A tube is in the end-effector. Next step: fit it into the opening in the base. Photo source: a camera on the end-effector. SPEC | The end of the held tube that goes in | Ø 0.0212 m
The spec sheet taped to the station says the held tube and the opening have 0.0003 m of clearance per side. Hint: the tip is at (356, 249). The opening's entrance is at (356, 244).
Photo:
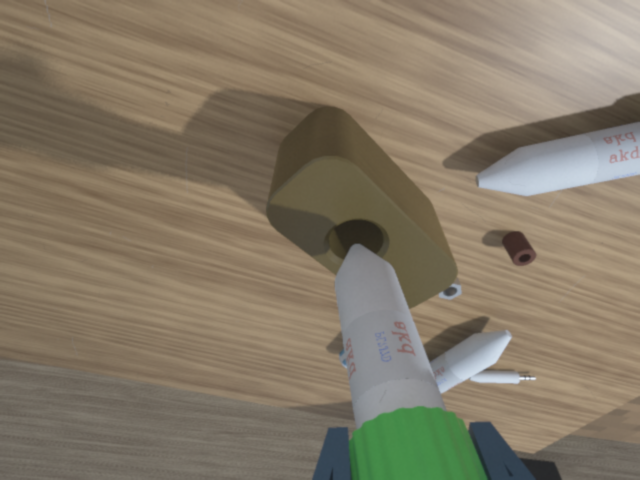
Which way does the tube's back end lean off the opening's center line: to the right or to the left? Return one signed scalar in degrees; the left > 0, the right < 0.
-5
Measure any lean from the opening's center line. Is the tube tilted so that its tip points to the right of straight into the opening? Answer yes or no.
no
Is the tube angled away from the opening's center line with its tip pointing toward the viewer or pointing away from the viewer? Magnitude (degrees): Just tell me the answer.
5° away
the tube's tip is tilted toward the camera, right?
no
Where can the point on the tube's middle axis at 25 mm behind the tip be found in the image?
(368, 293)
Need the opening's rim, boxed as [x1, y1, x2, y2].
[328, 222, 384, 264]
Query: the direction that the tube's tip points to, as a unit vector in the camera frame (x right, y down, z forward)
[-0.07, -0.55, 0.83]
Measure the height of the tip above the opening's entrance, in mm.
3
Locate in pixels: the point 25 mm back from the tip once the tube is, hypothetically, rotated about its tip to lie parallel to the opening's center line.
(361, 298)
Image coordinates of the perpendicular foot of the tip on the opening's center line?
(356, 249)
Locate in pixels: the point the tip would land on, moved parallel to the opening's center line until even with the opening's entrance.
(356, 244)
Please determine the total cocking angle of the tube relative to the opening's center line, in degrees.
7
